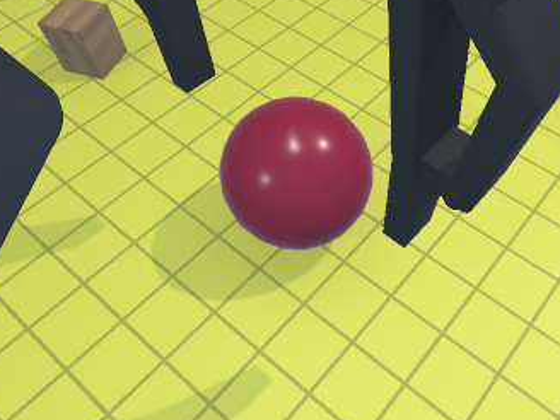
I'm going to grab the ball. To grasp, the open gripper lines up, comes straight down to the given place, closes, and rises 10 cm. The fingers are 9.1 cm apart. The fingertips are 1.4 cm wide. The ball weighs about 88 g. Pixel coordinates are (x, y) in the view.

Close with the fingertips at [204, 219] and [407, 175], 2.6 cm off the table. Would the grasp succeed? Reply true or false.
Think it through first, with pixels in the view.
Way in: clear.
The fingers overlap it by 4.0 cm from their tips.
Width at the pads: 6.4 cm
Once gripped, the pads press on it head-on.
Weight: about 88 g
Center of mass: [297, 174], 0.8 cm horizontally from the middle of where it's gripped
The pads can hold that.
Answer: true
